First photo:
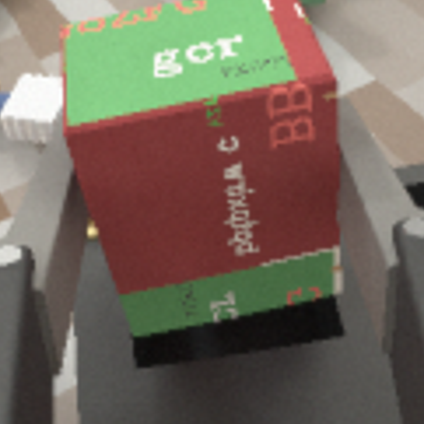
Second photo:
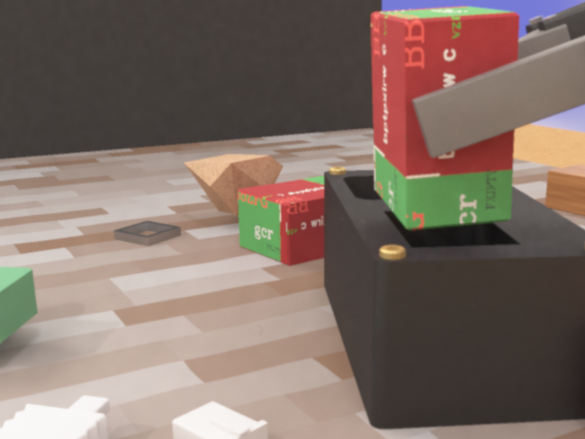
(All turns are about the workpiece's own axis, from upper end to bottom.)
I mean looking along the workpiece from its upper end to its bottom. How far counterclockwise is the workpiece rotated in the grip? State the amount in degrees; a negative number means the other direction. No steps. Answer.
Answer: 7
